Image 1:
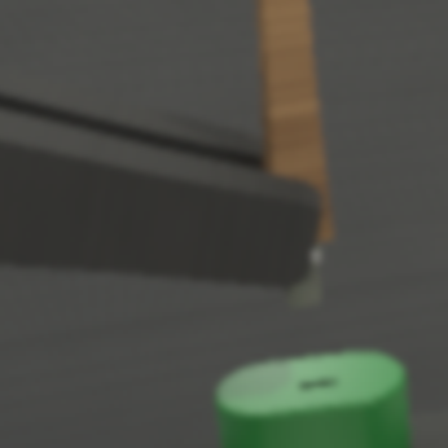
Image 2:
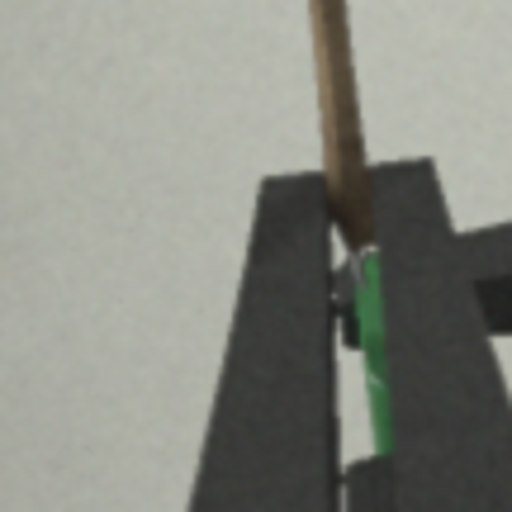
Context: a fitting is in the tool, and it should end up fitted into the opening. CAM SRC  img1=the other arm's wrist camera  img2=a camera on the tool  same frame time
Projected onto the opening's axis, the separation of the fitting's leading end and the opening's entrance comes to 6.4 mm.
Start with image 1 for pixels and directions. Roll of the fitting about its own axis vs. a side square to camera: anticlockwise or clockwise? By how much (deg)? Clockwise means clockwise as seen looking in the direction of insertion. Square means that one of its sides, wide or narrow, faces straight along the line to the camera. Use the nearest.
Hard to tell from this view: probably between 0° and 58° anticlockwise. I'd look again from closer, or from another side.
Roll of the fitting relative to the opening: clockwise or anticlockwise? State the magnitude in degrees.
Unclear from this view: somewhere between 5° anticlockwise and 38° anticlockwise. A closer look or another angle would help.
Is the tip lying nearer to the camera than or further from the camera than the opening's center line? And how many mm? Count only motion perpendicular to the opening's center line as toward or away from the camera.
6 mm further
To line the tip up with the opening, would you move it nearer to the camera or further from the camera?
nearer
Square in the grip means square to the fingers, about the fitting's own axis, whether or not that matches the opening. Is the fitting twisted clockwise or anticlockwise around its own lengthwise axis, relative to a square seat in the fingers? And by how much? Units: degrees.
Unclear from this view: somewhere between 11° clockwise and 22° anticlockwise. I'd look again from closer, or from another side.
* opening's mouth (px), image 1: x=317, y=383
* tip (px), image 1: x=304, y=305
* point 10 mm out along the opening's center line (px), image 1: x=308, y=295
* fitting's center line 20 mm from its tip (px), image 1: x=291, y=127
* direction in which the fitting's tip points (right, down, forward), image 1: [0.05, 0.97, 0.23]
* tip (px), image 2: x=359, y=278
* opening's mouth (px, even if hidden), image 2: x=413, y=306
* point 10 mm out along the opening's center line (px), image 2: x=407, y=243
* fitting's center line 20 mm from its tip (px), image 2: x=342, y=137
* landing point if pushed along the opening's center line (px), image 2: x=364, y=317
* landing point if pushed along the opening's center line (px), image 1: x=310, y=359
